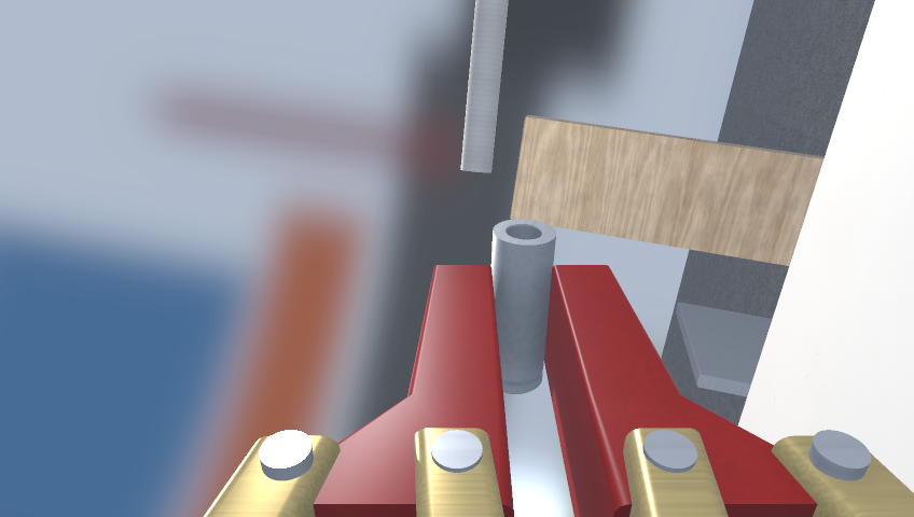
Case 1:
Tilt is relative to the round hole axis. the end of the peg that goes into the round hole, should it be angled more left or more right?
right
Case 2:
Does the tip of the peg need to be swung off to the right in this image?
Yes.
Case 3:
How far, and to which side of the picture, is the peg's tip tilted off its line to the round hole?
3° to the left
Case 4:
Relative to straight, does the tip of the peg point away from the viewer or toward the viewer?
toward
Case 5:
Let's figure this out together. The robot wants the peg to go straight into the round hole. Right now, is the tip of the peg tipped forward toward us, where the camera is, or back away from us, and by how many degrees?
Forward toward us, 16 degrees.
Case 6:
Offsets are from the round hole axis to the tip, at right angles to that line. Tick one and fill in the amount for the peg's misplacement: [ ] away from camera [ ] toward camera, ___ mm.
Away from camera, 2.0 mm
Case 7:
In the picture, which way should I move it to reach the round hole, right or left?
right
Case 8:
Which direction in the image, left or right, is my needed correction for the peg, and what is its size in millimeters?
Right, 7.3 mm
